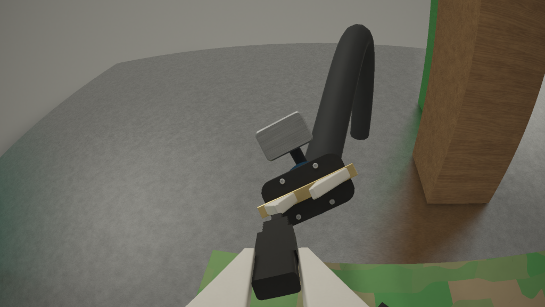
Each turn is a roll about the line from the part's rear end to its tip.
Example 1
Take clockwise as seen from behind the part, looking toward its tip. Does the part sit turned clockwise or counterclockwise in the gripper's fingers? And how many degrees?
counterclockwise, 15°
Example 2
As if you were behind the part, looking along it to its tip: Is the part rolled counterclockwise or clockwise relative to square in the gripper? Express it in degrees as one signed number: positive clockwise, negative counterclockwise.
-15
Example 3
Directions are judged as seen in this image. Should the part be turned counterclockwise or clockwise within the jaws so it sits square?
clockwise
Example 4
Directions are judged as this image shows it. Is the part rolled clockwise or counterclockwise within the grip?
counterclockwise
